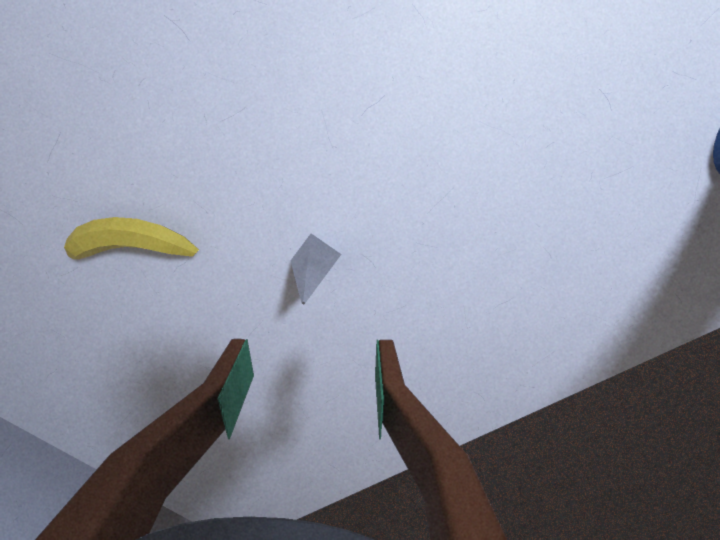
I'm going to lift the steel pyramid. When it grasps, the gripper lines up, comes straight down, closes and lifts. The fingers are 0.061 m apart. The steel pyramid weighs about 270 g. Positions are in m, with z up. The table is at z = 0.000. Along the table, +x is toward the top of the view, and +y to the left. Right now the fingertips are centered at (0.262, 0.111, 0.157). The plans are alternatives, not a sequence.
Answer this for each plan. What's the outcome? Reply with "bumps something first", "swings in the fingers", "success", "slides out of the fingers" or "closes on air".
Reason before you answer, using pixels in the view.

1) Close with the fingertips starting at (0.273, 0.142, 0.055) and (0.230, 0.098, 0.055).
Open fingertips: (287, 253) and (346, 301)
Their height above the table: 0.055 m
Way in: clear.
The fingers overlap it by 0.025 m from their tips.
Width at the pads: 0.012 m
Once gripped, the pads press on it about 10° from head-on.
Weight: about 270 g
Center of mass: (313, 267), 0.003 m horizontally from the middle of where it's gripped
The pads can hold that.
Answer: success

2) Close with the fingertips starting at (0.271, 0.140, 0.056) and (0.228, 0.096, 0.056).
Open fingertips: (290, 255) and (349, 303)
Their height above the table: 0.056 m
Way in: clear.
The fingers overlap it by 0.025 m from their tips.
Width at the pads: 0.012 m
Once gripped, the pads press on it about 10° from head-on.
Weight: about 270 g
Center of mass: (313, 267), 0.003 m horizontally from the middle of where it's gripped
The pads can hold that.
Answer: success

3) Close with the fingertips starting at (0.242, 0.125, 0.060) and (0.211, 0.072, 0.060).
Open fingertips: (312, 291) and (378, 323)
Their height above the table: 0.060 m
Way in: a finger hits the steel pyramid at (305, 302).
Answer: bumps something first
